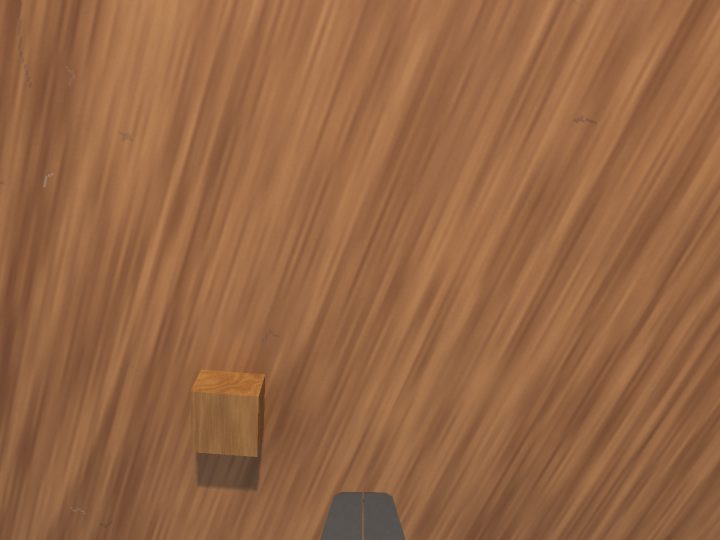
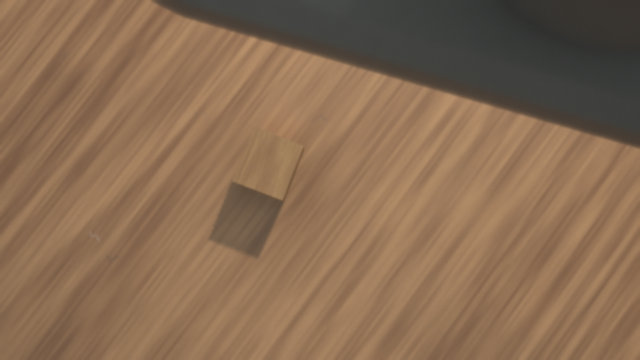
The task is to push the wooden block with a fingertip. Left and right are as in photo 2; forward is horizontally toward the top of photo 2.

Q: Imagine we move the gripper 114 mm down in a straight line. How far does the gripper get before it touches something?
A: About 102 mm
